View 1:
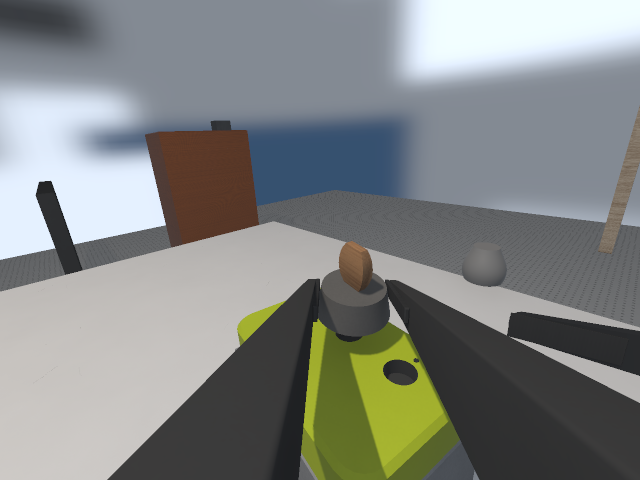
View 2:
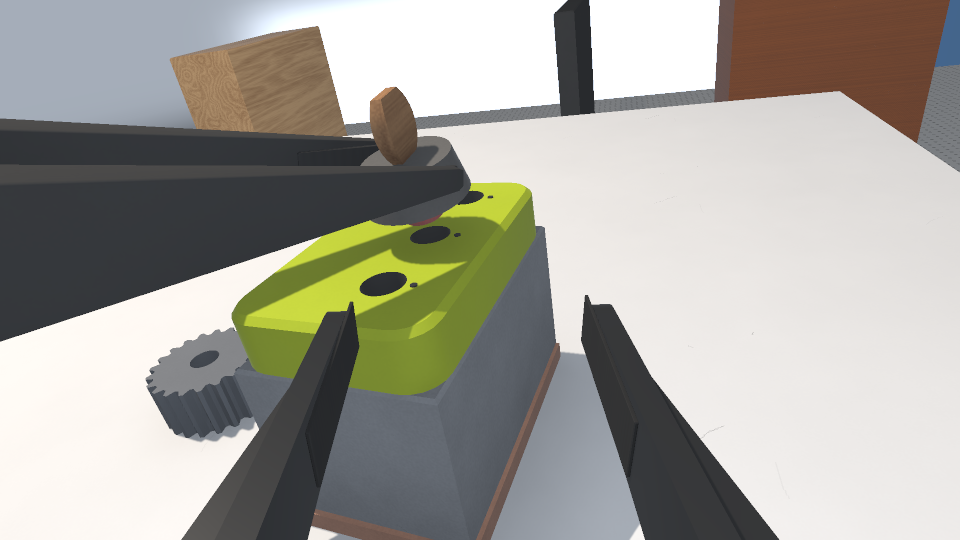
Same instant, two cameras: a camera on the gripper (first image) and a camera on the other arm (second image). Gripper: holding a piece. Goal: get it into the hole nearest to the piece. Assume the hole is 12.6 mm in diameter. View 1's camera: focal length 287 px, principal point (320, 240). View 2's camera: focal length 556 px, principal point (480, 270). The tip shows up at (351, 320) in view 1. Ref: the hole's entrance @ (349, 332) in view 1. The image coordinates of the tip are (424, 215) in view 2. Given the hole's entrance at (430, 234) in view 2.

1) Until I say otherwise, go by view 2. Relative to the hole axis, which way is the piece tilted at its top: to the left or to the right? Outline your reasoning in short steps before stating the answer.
Tip at (424, 215)
30 mm back along its center line: (392, 119)
If it were straight, that would be at (403, 113)
The difference has a component of 11.9 px to the left
At about 3.74 px/mm, that's 11.9 / 3.74 = 3.2 mm
Its top leans asin(3.2 / 30) = 6° that way, so its tip points to the right
Final answer: Left
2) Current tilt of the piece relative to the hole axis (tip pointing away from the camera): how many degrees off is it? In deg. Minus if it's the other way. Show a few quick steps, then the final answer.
If it were straight, the piece would be seen about 68° from end-on
It's seen about 63° from end-on
Its top leans 68 - 63 = 5° nearer to the camera, so its tip points further from the camera
Final answer: 5
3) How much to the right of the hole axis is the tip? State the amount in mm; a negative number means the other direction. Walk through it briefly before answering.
Tip at (424, 215), hole at (430, 234)
Gap along the axis ≈ 7.2 mm
Pushed straight in, it lands at (428, 236)
Its miss has a component of 1.7 px to the left
Scale that way ≈ 3.31 px/mm
Offset = 1.7 / 3.31 = 0.5 mm
Final answer: -0.5
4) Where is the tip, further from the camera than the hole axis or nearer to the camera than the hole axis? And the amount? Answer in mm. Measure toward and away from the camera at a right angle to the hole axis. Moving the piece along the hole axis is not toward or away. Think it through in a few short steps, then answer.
View 2: tip at (424, 215), hole at (430, 234)
View 1: tip at (351, 320), hole at (349, 332)
Let g be the gap along the axis, d the offset away from view 2's camera, and s the offset to the right in view 2
s ≈ -0.5 mm
In view 2 it looks 6.0 mm out along the axis: 0.92 g + 0.4 d = 6.0
In view 1 it looks 1.1 mm across the axis (right is positive): -0.94 d + 0.35 s = 1.1
Solving: g = 7.1 mm, d = -1.4 mm
Final answer: 1.4 mm nearer
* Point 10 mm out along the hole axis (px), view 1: (348, 313)
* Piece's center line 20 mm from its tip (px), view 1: (354, 283)
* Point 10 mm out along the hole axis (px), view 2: (423, 204)
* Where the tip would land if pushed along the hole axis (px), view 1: (351, 334)
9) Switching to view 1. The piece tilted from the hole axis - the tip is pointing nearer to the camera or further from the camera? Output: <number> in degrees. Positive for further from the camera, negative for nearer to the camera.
8
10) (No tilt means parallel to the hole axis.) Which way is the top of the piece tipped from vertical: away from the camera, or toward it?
toward
